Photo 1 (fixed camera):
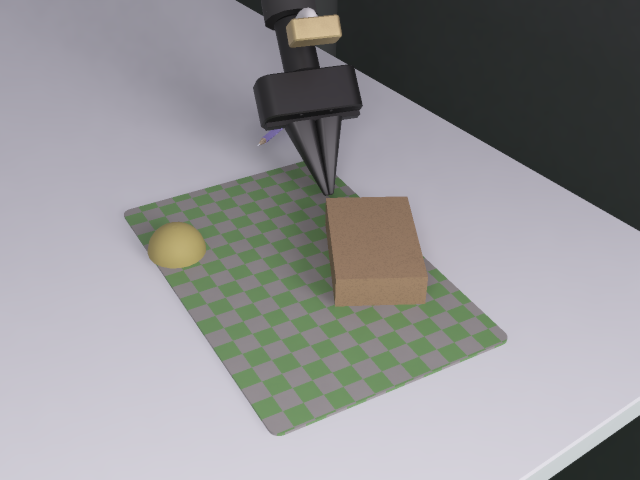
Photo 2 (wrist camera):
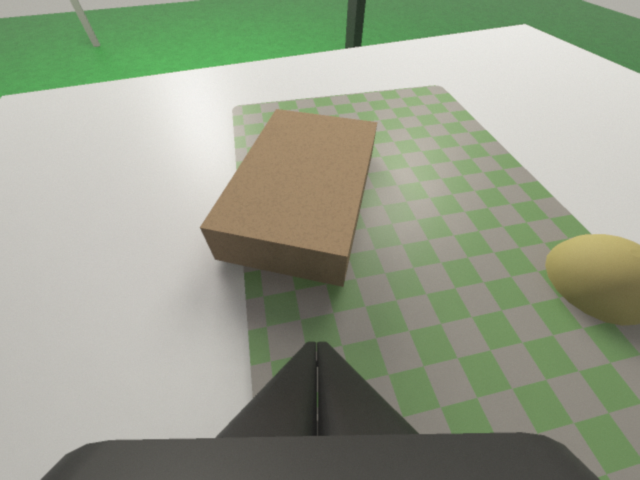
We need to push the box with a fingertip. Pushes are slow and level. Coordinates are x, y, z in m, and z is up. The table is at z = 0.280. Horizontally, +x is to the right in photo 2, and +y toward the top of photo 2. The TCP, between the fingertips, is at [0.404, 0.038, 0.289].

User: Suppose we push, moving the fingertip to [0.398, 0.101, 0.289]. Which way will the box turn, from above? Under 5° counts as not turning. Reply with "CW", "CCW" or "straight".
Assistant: straight

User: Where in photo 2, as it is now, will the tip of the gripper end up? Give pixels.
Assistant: [309, 247]

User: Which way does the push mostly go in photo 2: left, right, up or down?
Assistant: up

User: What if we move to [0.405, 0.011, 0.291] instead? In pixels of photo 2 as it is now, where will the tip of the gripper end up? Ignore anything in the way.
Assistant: [320, 403]

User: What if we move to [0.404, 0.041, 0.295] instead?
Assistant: [316, 335]
